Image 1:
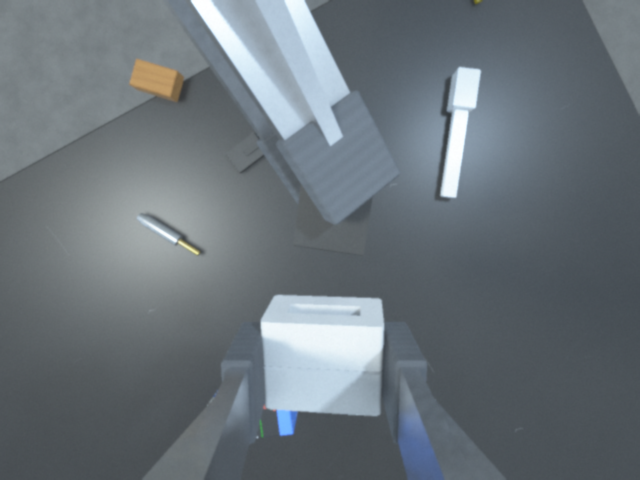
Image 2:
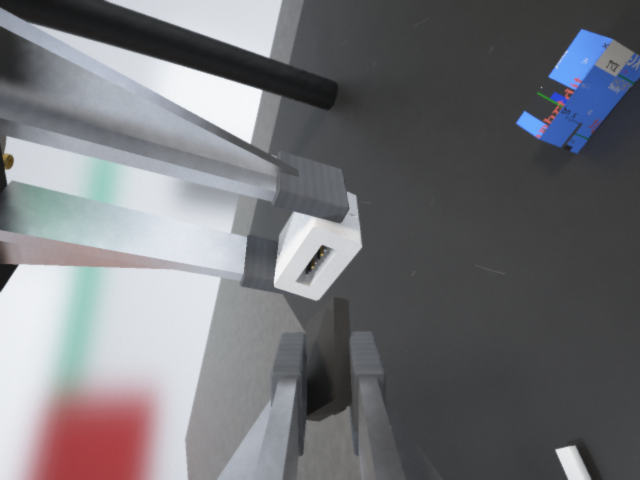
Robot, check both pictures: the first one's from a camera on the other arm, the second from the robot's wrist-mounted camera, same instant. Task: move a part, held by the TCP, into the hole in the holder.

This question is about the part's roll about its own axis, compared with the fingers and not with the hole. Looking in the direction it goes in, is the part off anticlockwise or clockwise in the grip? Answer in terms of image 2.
clockwise
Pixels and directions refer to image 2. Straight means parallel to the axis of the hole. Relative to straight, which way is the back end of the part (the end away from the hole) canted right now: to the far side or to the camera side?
Far side
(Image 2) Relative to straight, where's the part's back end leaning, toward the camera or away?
It's leaning away from the camera.
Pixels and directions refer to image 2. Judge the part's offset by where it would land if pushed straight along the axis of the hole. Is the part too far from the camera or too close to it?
Too far from the camera, by 2.4 mm.
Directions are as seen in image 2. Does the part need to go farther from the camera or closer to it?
Closer to the camera, by 2.4 mm.
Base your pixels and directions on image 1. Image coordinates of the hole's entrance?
(324, 309)
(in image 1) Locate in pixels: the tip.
(328, 249)
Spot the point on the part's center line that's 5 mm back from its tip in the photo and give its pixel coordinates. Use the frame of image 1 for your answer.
(331, 229)
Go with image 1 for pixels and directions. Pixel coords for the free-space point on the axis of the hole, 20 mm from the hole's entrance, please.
(323, 230)
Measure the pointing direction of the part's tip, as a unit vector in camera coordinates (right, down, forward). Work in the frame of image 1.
[-0.13, 0.97, 0.20]
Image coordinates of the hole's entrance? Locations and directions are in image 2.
(315, 266)
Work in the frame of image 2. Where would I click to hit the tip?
(326, 311)
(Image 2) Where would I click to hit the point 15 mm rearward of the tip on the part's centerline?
(326, 365)
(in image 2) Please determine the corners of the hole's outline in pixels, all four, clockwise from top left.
(321, 244), (338, 250), (310, 286), (295, 281)
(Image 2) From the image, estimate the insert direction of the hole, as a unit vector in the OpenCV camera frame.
[-0.01, -0.67, 0.74]
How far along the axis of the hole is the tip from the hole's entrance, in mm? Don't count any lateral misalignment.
14.5 mm
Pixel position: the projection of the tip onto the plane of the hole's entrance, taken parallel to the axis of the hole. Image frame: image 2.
(325, 272)
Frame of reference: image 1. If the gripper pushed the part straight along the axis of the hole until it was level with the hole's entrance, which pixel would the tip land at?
(328, 303)
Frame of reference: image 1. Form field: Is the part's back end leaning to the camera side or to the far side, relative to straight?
The back end leans 3° to the far side.
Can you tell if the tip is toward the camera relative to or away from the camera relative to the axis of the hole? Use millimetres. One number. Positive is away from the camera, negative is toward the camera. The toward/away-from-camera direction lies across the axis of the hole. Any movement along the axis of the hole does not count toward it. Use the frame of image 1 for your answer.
3.6
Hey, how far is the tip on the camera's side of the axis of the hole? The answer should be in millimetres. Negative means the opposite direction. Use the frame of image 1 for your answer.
-3.6
